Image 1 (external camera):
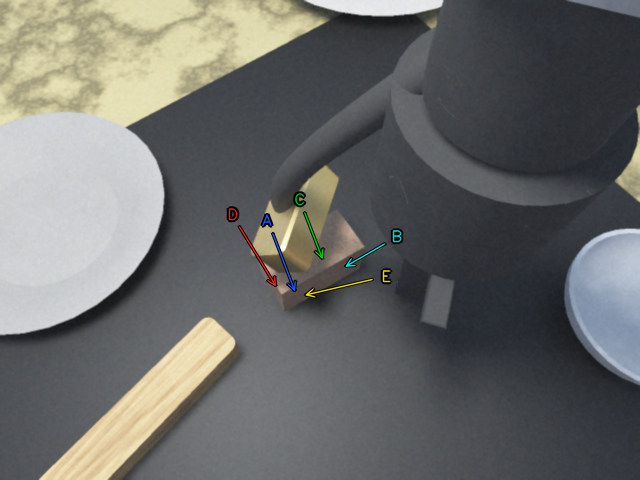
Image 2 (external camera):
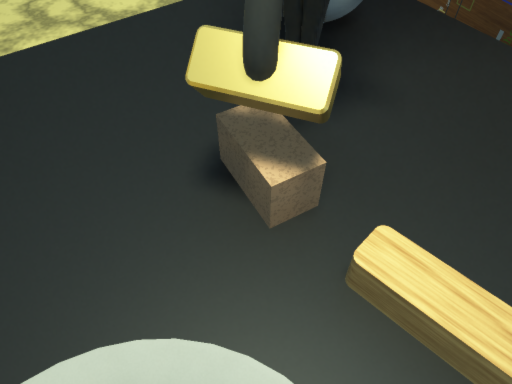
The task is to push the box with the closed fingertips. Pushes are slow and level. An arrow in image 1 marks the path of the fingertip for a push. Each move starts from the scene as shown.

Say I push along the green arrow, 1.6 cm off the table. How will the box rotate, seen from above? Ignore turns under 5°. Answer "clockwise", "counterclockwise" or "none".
clockwise

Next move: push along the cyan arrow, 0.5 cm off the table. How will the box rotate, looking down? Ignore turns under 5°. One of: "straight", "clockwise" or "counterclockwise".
clockwise

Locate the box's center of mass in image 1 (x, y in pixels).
(310, 261)
